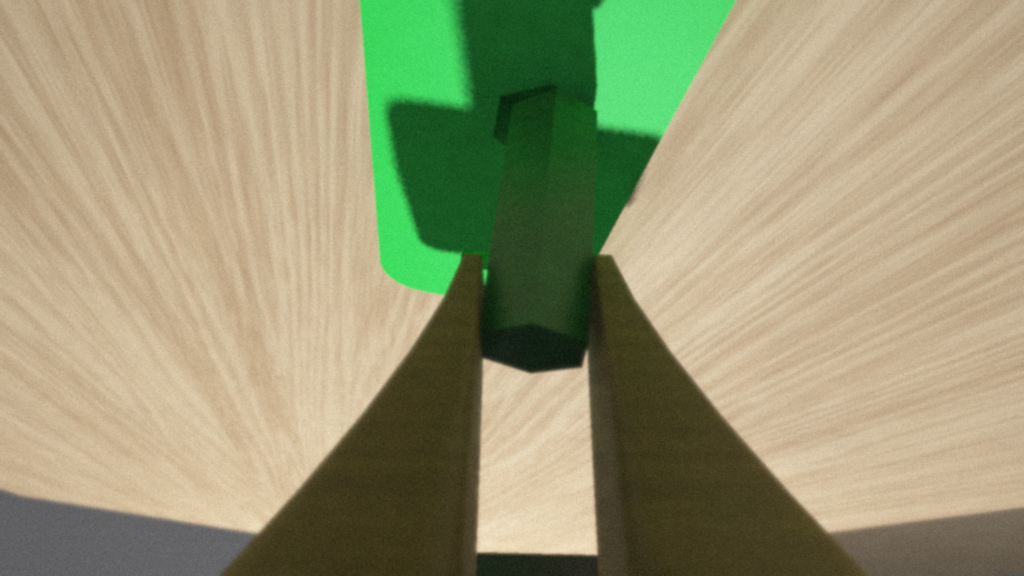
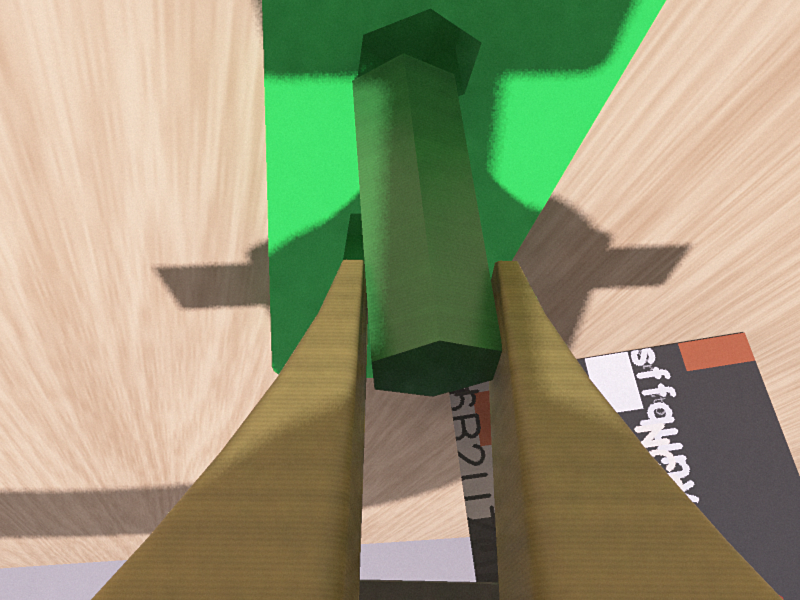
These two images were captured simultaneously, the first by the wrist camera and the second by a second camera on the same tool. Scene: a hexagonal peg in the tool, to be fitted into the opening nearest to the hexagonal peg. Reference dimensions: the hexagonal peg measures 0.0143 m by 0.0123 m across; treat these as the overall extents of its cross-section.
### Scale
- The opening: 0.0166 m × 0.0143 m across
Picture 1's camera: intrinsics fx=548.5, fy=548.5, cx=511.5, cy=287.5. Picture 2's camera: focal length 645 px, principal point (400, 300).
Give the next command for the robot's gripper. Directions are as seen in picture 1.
Twist the hexagonal peg 10° clockwise, as seen from its back end. Move the hexagonal peg 1.9 mm left and 2.7 mm away from the camera. Then slide it straight in.
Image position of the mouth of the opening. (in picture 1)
(541, 126)
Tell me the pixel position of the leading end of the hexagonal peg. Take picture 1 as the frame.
(553, 127)
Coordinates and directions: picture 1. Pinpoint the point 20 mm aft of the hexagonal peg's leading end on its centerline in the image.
(543, 234)
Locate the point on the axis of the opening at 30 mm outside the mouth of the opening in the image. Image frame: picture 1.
(519, 288)
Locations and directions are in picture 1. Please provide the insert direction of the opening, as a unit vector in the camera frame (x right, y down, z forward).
[0.12, -0.85, 0.52]
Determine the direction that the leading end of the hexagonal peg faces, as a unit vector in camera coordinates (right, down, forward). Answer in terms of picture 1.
[0.11, -0.86, 0.50]
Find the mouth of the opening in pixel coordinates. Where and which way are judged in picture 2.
(417, 66)
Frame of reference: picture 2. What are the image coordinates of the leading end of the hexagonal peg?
(403, 99)
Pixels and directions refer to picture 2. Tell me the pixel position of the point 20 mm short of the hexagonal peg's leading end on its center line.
(419, 231)
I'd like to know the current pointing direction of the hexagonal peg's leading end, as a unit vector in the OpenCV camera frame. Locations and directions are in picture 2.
[-0.08, -0.87, 0.48]
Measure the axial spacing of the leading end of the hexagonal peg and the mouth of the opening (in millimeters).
2.8
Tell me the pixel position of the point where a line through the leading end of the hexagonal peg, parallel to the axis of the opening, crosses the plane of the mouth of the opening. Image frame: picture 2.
(401, 83)
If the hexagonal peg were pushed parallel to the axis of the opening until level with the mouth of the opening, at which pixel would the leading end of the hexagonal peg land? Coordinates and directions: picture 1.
(554, 114)
